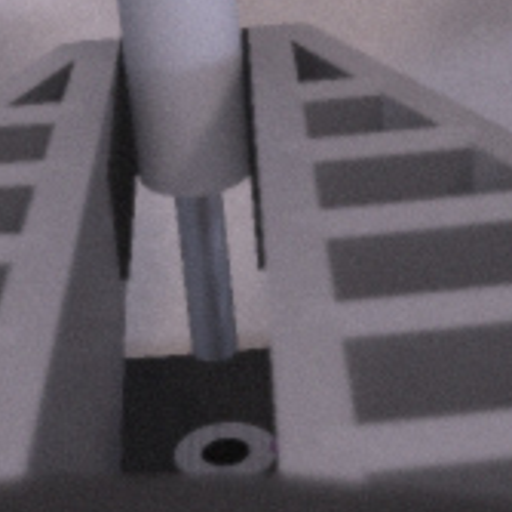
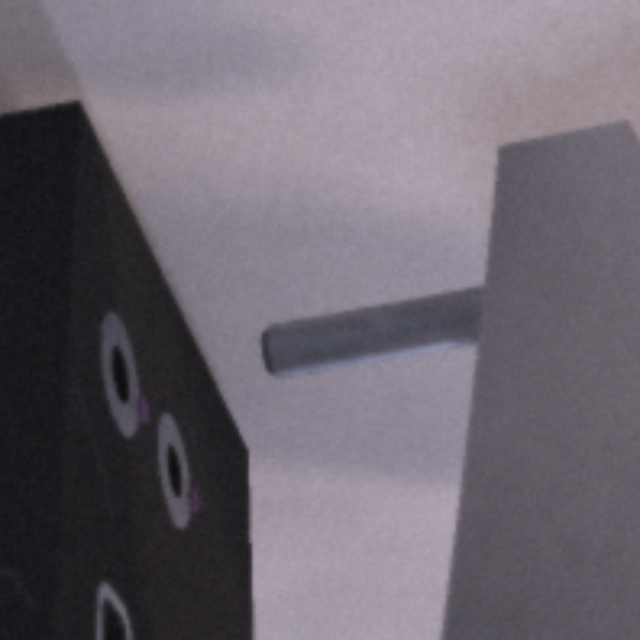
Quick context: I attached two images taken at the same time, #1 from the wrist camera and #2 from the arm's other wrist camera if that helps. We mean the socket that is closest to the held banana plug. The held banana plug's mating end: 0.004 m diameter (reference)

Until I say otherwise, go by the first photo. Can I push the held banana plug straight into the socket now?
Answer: Yes. It's lined up and straight, so guide it straight in.
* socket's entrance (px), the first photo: (225, 452)
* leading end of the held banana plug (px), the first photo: (215, 354)
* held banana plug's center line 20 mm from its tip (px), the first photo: (193, 148)
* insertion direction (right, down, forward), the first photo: [0.10, 0.96, 0.27]
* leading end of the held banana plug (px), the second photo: (265, 353)
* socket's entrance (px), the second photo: (119, 374)
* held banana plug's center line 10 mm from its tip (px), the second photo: (405, 329)
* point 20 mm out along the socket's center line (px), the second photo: (394, 329)
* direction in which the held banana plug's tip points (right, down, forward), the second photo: [-0.96, 0.21, 0.18]
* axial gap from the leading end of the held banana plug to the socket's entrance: 10.7 mm
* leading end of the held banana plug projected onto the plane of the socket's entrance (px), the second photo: (119, 376)
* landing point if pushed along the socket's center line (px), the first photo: (225, 453)
